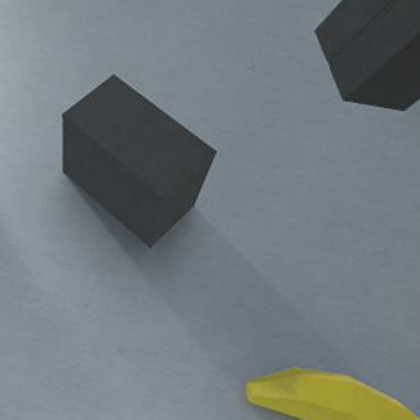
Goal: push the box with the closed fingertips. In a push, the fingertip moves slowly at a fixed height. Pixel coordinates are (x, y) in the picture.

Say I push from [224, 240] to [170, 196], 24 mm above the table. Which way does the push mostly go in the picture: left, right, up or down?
left

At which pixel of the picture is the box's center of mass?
[132, 162]

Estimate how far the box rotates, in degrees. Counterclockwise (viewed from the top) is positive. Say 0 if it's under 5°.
0
